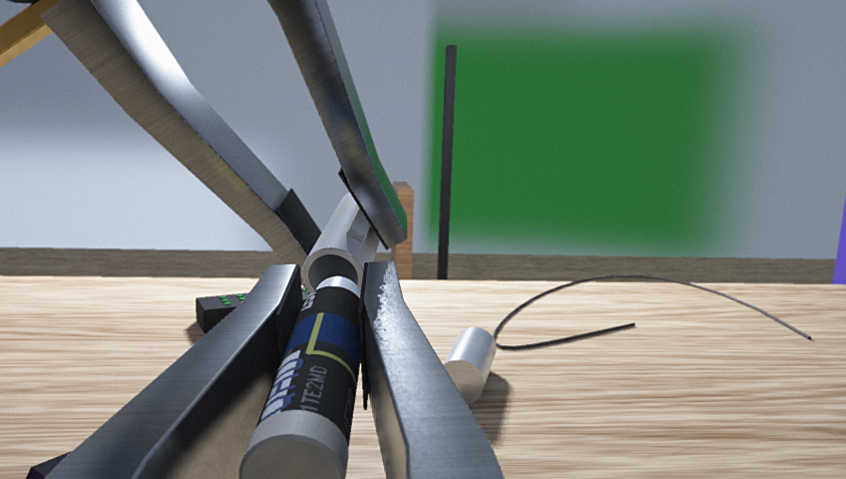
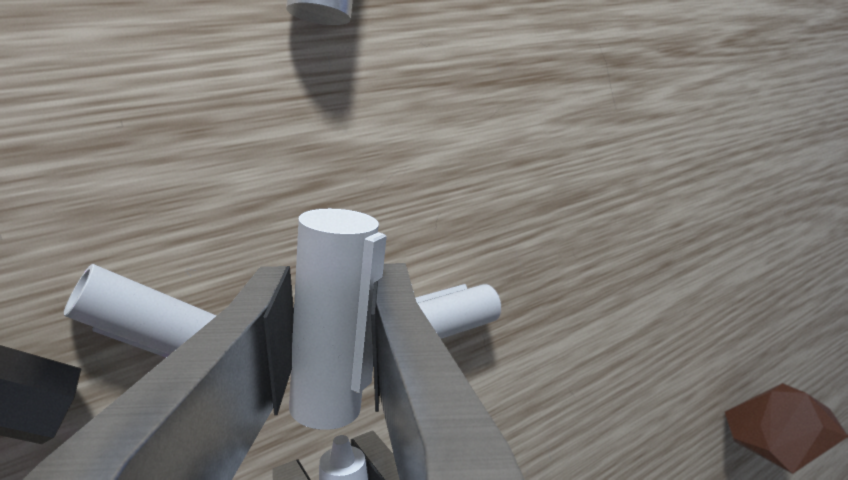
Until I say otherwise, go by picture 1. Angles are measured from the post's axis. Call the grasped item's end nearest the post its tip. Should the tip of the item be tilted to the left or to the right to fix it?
The tip should be tilted to the right.

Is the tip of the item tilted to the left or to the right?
The tip is tilted to the left.

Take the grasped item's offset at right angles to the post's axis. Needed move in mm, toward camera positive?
2 mm

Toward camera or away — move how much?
2 mm toward the camera.

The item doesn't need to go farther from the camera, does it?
No, it doesn't.

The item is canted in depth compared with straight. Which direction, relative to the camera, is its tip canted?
Away from the camera

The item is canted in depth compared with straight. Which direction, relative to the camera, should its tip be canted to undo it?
Toward the camera

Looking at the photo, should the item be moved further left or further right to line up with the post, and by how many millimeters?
Further right, 3 mm
